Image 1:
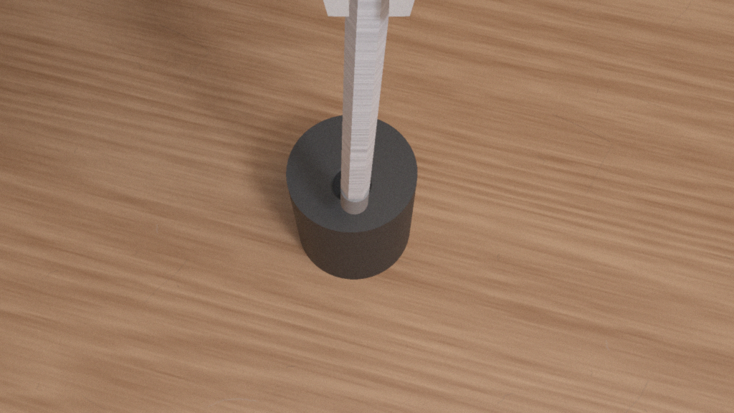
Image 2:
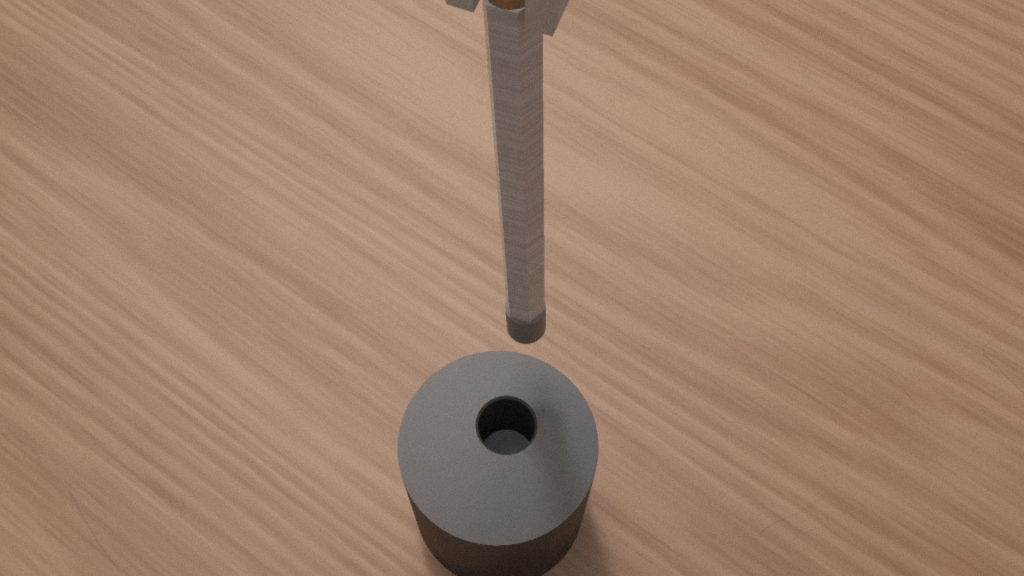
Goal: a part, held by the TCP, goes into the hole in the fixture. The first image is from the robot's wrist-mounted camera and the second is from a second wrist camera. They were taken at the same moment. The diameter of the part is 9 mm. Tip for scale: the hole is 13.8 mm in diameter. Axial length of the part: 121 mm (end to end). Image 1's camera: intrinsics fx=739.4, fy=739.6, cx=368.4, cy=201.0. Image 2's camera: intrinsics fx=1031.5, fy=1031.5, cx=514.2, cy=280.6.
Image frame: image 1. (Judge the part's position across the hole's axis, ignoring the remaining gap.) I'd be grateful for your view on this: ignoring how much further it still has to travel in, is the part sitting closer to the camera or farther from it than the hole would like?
closer

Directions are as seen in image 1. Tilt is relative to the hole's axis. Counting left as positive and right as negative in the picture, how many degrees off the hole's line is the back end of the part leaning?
-2°

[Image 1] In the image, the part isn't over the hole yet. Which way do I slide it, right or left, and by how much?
Left, 0.7 mm
